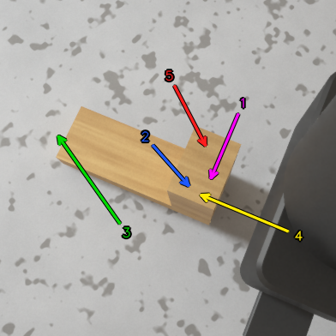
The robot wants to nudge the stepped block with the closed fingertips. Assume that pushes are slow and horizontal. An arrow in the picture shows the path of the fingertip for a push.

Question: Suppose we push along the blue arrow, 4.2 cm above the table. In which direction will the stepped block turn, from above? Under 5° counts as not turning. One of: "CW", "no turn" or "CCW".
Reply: no turn
